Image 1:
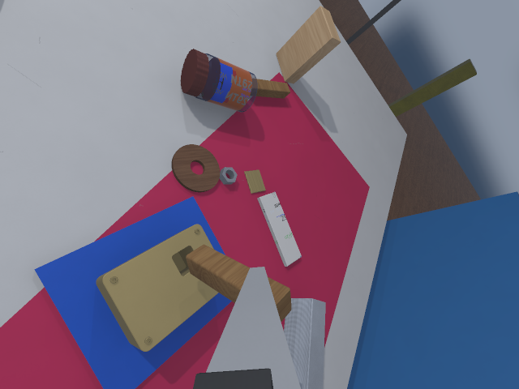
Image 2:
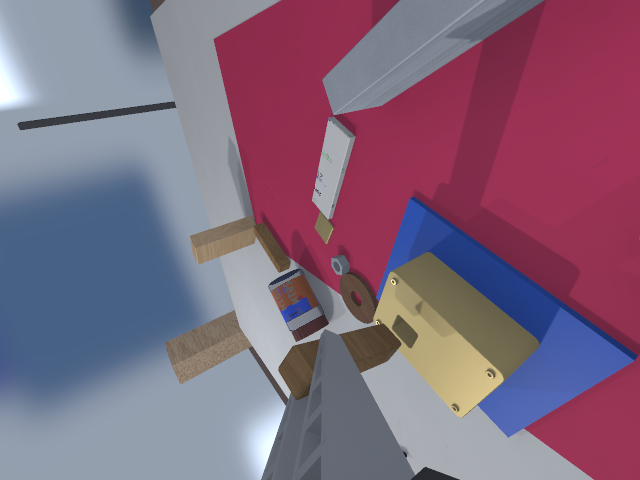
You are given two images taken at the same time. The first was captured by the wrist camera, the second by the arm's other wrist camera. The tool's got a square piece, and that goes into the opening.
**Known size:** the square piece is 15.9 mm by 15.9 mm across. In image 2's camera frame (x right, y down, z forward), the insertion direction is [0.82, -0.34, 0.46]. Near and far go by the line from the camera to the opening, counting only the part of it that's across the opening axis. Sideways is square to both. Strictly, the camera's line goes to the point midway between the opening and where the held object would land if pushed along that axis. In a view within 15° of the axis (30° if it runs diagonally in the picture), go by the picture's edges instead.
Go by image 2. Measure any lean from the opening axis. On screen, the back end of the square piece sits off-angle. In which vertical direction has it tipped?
Up

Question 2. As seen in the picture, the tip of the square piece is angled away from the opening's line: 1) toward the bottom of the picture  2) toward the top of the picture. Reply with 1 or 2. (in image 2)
1

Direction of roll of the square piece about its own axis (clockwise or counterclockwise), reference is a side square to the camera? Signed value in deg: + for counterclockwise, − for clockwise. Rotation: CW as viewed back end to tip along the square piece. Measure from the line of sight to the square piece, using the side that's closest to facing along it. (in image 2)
26

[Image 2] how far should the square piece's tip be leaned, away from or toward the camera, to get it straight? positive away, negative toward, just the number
-29°

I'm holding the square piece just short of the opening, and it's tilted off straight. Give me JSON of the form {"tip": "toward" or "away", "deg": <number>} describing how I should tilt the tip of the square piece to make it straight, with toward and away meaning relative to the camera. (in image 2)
{"tip": "toward", "deg": 29}
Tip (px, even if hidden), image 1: x=196, y=258
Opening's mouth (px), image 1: x=186, y=260
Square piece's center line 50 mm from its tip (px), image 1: x=250, y=289
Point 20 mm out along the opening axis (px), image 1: x=198, y=257
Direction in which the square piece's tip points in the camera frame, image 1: [-0.75, -0.19, 0.63]
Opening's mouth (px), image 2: x=404, y=331
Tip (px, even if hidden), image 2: x=385, y=342
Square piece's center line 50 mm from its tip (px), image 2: x=329, y=360
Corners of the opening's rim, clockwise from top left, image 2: x=398, y=313, x=418, y=335, x=410, y=349, x=391, y=328
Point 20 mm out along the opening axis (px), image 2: x=379, y=348
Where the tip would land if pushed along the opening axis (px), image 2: x=403, y=329
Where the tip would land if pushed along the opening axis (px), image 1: x=188, y=260

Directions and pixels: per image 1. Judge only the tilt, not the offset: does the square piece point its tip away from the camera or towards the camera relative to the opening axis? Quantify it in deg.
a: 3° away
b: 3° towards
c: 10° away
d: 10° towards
d
